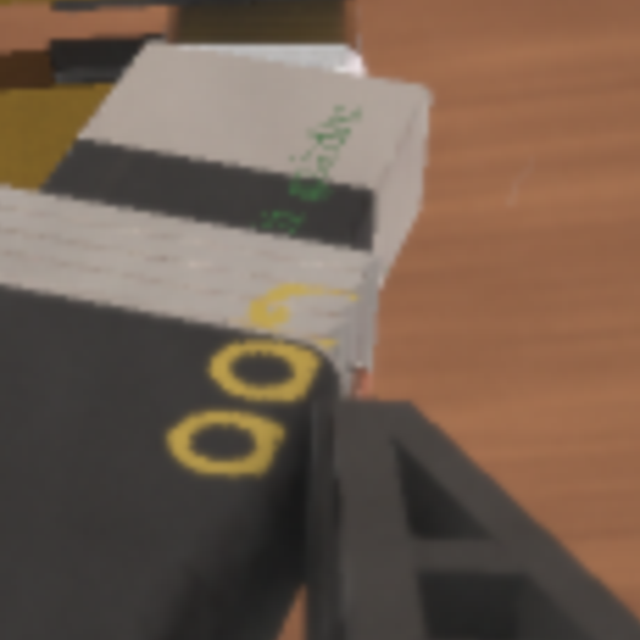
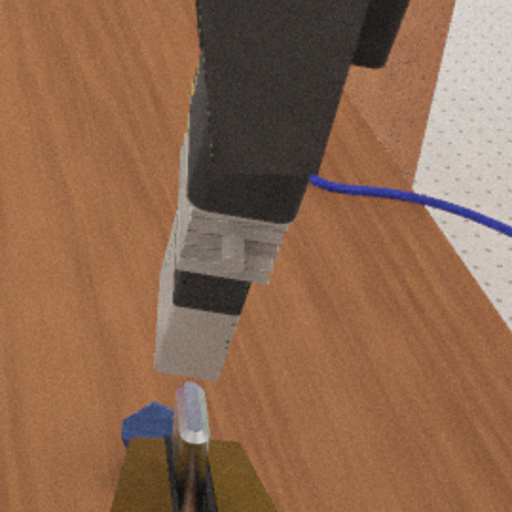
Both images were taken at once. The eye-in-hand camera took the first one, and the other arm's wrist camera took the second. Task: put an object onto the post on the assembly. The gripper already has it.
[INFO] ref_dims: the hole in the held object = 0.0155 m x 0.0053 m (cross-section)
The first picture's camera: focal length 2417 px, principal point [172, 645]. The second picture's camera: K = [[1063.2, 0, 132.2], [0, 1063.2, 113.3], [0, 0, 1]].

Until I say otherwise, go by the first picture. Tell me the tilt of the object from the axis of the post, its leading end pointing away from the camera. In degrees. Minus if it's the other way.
-6

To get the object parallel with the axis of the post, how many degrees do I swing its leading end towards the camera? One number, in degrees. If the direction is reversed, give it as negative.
-6

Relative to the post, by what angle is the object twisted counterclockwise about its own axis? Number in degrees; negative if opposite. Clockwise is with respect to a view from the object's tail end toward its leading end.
-3

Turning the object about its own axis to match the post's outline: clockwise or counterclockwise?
counterclockwise

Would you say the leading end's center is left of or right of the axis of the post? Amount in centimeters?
right, 0.15 cm

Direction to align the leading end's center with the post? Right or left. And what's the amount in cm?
left, 0.15 cm

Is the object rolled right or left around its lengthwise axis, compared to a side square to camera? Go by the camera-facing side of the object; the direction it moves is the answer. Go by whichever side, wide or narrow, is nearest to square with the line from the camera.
left

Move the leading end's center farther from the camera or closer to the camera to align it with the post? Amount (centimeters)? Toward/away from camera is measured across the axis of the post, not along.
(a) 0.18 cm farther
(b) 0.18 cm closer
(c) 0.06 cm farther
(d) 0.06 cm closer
a

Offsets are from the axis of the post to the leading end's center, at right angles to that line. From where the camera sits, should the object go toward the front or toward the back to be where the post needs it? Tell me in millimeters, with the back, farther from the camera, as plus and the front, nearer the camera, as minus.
+1.8 mm

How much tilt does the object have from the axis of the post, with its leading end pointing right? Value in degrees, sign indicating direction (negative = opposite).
17

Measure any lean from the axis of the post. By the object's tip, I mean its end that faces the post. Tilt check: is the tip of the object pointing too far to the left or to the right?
right
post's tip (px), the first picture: [262, 79]
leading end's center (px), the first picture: [284, 125]
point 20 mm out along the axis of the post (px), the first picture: [262, 189]
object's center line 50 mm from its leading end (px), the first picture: [17, 565]
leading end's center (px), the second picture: [187, 325]
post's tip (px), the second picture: [193, 406]
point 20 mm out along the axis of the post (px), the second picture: [204, 292]
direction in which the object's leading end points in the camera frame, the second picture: [-0.16, 0.78, 0.61]
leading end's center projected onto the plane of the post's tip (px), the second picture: [180, 399]
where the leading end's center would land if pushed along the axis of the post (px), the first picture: [282, 55]

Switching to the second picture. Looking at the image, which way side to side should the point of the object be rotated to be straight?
Right

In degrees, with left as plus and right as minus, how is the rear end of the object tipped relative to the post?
-8°
